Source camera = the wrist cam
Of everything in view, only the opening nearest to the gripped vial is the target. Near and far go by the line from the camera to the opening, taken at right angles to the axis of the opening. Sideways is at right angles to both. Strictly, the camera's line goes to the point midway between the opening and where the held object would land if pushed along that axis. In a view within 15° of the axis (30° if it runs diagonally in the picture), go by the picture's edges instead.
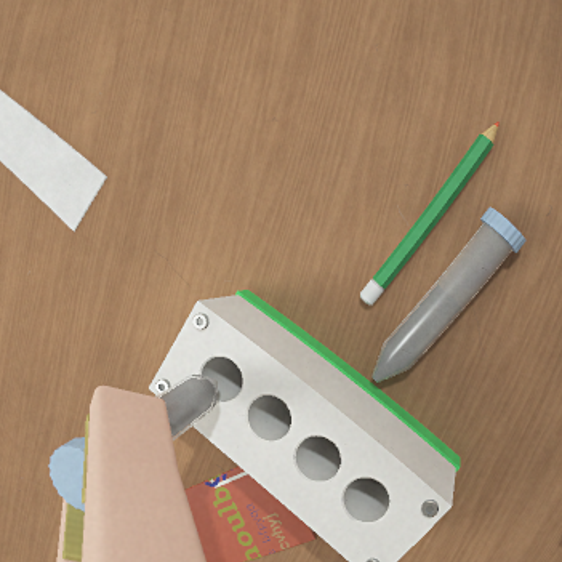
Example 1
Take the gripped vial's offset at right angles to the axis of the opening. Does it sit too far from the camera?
Yes.

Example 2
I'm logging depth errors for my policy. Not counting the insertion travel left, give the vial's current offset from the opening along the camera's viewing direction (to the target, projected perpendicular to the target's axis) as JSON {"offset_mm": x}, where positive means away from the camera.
{"offset_mm": 3.2}

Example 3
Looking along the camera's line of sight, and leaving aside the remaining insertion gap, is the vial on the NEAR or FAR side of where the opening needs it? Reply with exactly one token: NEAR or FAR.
FAR

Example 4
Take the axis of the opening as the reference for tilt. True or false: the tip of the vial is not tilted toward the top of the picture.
False

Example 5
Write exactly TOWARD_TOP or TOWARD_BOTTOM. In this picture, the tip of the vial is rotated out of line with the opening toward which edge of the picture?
TOWARD_TOP

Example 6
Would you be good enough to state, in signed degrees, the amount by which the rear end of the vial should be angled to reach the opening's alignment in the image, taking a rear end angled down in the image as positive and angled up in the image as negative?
-6°
